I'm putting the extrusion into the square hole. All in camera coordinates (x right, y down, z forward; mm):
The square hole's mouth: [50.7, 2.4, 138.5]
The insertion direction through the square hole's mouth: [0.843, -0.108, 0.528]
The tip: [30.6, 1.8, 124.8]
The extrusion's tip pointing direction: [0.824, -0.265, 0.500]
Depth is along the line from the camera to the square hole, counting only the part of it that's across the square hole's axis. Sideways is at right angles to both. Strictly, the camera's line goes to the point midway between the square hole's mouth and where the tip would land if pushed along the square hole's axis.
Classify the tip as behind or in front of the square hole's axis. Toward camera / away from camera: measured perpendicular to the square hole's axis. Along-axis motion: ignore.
In front
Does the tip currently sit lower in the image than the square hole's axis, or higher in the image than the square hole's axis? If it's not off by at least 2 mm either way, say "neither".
Higher
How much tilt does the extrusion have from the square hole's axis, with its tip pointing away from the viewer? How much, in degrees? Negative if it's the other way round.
-2
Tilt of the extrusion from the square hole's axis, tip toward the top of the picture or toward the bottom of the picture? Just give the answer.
Up
